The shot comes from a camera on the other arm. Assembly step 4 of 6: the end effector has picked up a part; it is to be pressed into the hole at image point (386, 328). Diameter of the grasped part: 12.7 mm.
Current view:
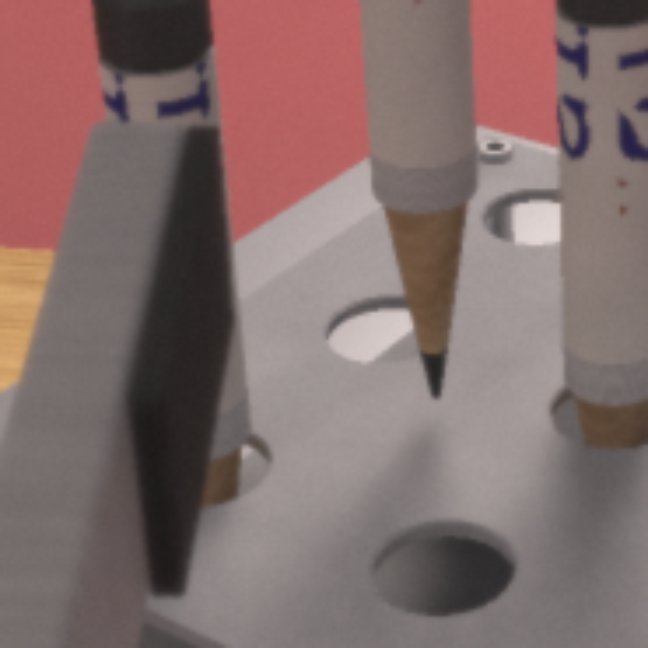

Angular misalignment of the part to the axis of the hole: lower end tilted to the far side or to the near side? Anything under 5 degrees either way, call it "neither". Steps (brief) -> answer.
If it were straight, the part would be seen about 56° from end-on
It's seen about 56° from end-on
Its rear end leans 56 - 56 = 0°
So: neither
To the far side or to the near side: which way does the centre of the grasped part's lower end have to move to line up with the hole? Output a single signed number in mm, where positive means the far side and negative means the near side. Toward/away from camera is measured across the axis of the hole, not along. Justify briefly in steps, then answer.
Lower end at (436, 395), hole at (386, 328)
Gap along the axis ≈ 2.8 mm
Pushed straight in, it lands at (437, 414)
Its miss has a component of 89.0 px to the near side
Scale that way ≈ 4.24 px/mm
Offset = 89.0 / 4.24 = 21.0 mm
So: 21.0
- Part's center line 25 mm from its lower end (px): (426, 221)
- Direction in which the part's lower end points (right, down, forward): [0.02, 0.91, 0.42]
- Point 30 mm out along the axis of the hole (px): (373, 129)
